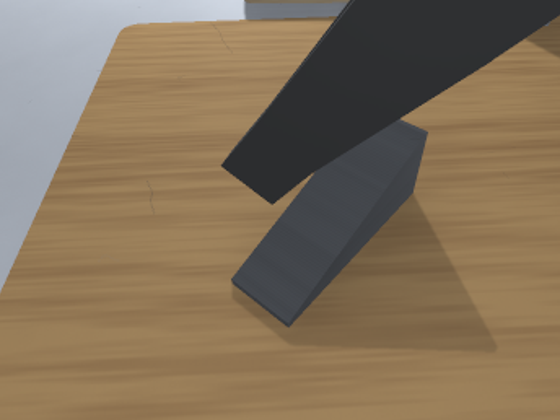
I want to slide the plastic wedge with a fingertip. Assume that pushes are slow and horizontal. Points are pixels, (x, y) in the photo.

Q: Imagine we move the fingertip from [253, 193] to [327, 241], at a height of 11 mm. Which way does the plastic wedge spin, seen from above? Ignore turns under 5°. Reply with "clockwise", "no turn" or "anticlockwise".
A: anticlockwise
